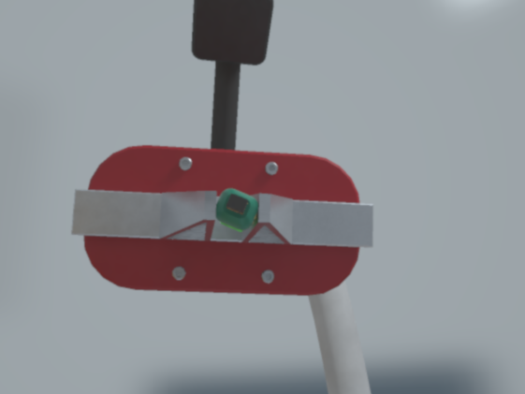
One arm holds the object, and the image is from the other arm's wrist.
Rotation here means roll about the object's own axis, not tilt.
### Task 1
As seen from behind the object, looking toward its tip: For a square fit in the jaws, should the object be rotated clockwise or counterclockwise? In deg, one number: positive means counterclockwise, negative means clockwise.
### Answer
-21
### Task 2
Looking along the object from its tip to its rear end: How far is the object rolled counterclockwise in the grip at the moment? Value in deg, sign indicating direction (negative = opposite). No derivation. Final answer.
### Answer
-21
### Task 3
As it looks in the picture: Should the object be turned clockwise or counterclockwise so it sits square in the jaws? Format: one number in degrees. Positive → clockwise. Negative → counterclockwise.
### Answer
-21
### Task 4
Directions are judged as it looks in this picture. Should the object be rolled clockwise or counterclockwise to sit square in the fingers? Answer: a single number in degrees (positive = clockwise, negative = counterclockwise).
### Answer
-21
